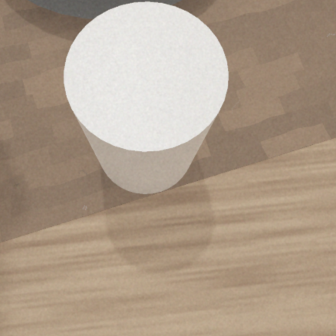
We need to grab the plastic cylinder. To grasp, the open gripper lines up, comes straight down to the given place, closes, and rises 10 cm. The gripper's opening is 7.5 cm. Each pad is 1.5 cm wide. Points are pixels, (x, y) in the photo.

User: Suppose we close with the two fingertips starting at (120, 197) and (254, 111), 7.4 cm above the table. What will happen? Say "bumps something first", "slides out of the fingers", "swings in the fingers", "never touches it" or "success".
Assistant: slides out of the fingers
